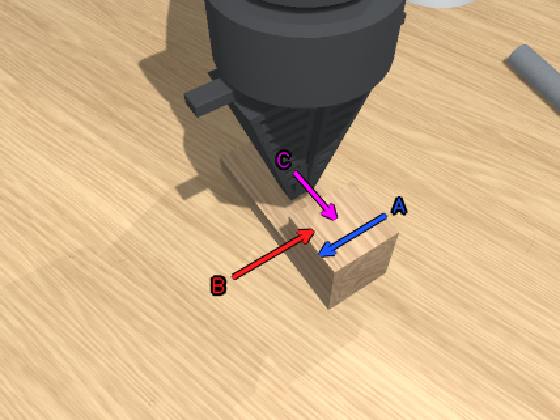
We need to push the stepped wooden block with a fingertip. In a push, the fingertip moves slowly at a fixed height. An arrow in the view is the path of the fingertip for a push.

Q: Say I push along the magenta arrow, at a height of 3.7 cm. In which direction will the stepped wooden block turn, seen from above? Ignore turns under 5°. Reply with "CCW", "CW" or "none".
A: none
